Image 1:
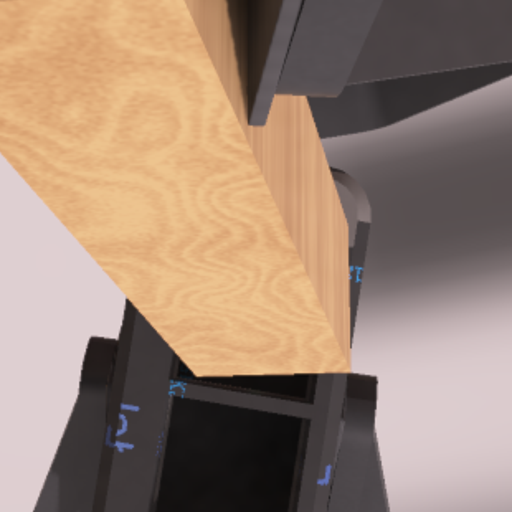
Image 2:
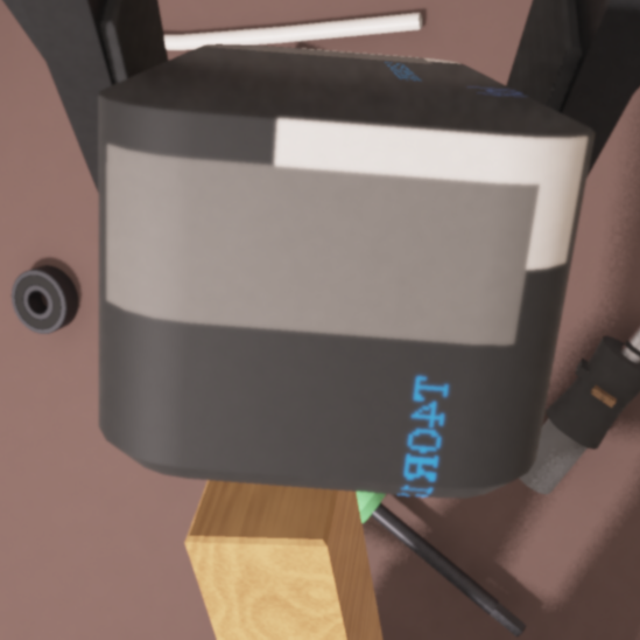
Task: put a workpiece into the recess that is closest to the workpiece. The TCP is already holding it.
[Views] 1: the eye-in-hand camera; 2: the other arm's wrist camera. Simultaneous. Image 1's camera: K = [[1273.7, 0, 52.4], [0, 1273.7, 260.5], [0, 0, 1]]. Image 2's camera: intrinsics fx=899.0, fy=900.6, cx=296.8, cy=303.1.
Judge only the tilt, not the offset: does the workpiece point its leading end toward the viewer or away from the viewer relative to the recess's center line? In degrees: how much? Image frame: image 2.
14 deg toward
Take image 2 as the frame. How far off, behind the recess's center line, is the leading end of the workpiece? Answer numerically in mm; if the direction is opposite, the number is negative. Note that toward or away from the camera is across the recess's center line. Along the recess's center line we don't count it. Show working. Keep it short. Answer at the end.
Leading end at [268, 487], recess at [300, 288]
Gap along the axis ≈ 28.7 mm
Pushed straight in, it lands at [283, 282]
Its miss has a component of 5.0 px away from the viewer
Scale that way ≈ 2.55 px/mm
Offset = 5.0 / 2.55 = 2.0 mm
Answer: 2.0
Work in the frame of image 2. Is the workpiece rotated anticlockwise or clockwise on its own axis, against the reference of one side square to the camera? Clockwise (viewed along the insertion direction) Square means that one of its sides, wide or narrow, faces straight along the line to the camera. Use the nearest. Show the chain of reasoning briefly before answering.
Across its leading end, its midline runs from [207, 486] to [333, 488]
Square to the camera, that would run from [205, 504] to [332, 470]
So it's rolled about 22° anticlockwise
Answer: Anticlockwise
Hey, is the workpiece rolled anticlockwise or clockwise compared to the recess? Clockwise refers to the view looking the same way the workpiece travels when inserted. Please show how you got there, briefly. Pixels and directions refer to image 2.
Across its leading end, its midline runs from [207, 486] to [333, 488]
Matched to the recess, that would run from [205, 494] to [333, 480]
So it's rolled about 10° anticlockwise
Answer: Anticlockwise
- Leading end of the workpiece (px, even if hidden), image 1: [273, 302]
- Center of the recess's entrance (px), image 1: [251, 320]
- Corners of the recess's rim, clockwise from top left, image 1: [190, 238], [335, 260], [313, 404], [168, 380]
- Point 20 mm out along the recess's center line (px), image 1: [252, 317]
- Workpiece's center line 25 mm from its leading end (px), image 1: [233, 230]
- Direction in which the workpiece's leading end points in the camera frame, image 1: [0.32, 0.33, 0.89]
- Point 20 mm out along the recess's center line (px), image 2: [289, 437]
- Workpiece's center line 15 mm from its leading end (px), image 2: [288, 563]
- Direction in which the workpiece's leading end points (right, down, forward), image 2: [-0.16, -0.83, -0.53]
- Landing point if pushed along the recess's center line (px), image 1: [268, 309]
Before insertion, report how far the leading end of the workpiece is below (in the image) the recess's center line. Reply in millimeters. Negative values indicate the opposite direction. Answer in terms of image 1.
-1.6
